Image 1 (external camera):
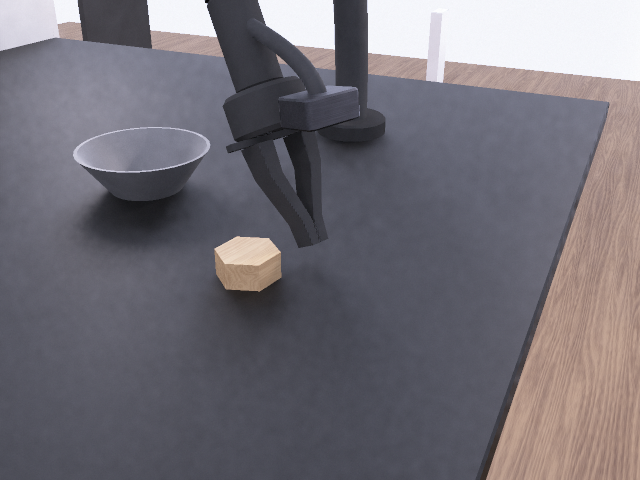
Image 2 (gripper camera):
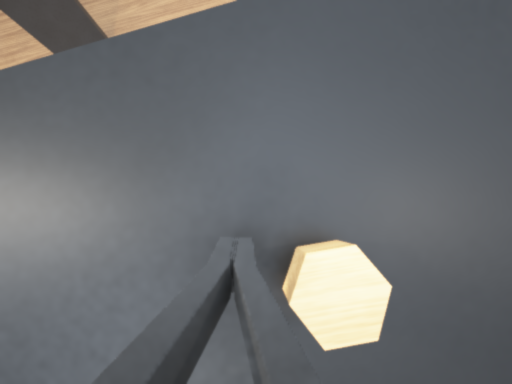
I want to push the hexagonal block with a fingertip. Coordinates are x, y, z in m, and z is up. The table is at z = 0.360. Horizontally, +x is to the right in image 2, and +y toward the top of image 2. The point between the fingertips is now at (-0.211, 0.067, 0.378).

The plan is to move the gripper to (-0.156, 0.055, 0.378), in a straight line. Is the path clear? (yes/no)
no

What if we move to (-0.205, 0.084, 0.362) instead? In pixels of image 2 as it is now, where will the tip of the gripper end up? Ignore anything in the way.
(248, 222)

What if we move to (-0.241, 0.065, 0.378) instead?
(184, 257)

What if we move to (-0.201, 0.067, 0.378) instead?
(253, 253)

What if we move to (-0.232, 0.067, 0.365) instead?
(206, 249)
